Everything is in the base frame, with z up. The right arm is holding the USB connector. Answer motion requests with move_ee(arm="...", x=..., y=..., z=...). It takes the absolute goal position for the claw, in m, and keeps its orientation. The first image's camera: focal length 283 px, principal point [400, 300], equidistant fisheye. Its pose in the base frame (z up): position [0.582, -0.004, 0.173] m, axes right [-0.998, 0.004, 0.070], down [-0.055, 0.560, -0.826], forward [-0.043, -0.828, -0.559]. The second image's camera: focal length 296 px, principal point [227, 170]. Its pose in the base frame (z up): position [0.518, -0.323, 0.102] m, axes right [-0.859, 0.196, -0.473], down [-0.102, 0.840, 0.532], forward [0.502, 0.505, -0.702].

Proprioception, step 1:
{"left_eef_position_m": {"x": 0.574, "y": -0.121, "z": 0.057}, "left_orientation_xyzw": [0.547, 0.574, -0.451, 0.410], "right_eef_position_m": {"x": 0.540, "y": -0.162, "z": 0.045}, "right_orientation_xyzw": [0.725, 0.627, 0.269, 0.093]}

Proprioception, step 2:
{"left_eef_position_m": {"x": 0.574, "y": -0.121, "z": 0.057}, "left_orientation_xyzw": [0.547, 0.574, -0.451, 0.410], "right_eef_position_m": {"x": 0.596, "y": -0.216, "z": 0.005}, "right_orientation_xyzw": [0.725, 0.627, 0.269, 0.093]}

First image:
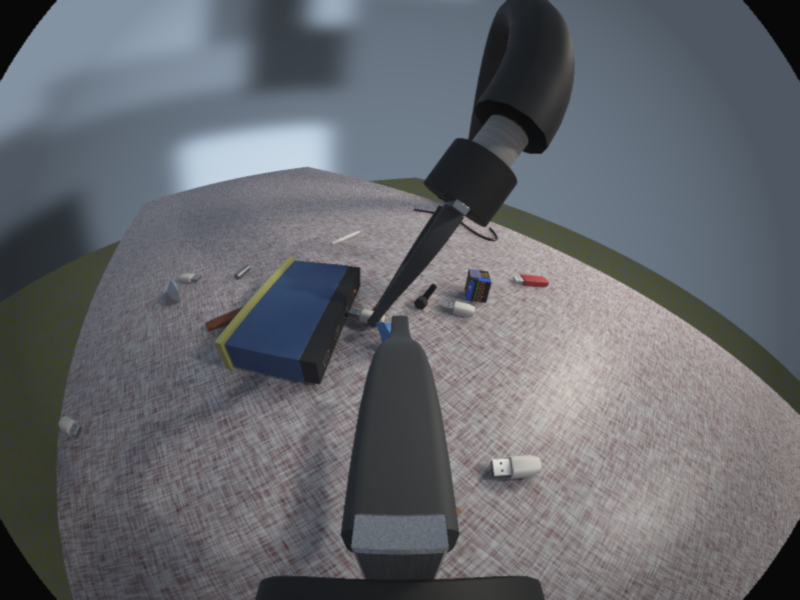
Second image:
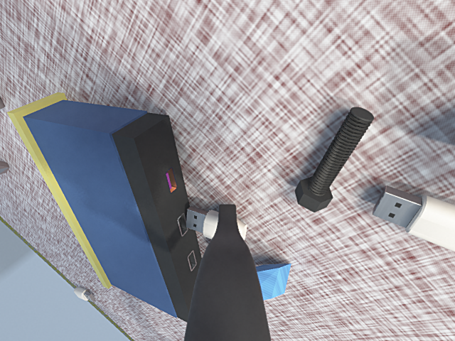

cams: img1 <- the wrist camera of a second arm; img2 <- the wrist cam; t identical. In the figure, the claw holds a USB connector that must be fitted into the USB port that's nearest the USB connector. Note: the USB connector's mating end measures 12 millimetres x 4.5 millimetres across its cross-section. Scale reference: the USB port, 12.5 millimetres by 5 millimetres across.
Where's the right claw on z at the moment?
0.005 m
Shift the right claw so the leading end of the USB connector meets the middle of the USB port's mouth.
move_ee(arm="right", x=0.599, y=-0.212, z=0.008)
